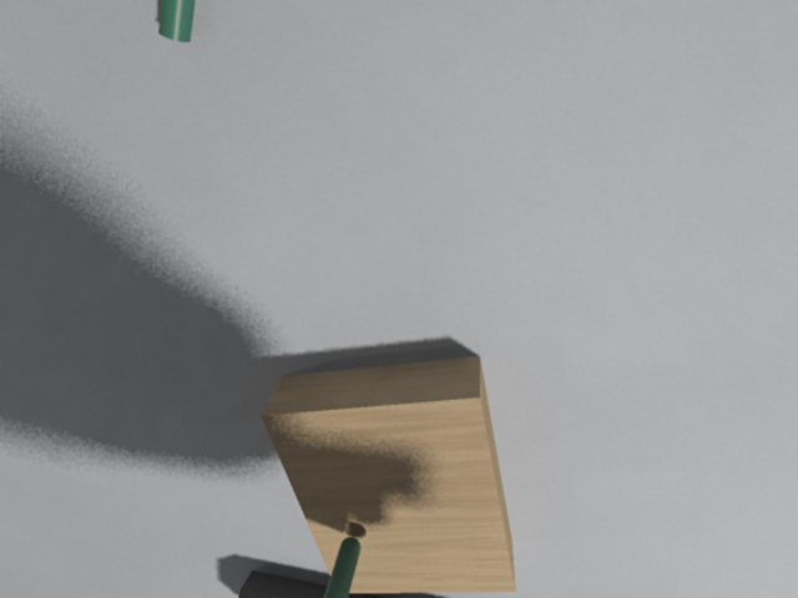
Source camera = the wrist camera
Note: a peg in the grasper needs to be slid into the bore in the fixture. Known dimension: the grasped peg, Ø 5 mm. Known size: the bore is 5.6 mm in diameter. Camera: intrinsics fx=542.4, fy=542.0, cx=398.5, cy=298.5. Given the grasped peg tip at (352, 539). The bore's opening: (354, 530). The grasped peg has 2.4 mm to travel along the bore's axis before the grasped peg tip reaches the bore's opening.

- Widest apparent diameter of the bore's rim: 23 px
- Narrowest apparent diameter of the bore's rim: 15 px
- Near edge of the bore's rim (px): (355, 523)
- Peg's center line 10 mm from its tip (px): (341, 578)
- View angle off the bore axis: 54 degrees
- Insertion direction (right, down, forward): [0.13, -0.50, 0.86]
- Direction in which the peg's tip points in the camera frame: [0.18, -0.50, 0.85]
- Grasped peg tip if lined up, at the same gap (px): (352, 539)
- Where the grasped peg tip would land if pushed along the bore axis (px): (354, 530)
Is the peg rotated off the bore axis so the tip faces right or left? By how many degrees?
Right, 3 degrees
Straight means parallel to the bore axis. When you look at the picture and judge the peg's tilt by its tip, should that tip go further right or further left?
The tip should go further left.
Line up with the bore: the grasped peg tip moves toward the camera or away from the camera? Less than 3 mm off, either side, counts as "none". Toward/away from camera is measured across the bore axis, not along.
none
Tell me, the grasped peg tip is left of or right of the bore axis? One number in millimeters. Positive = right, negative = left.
0
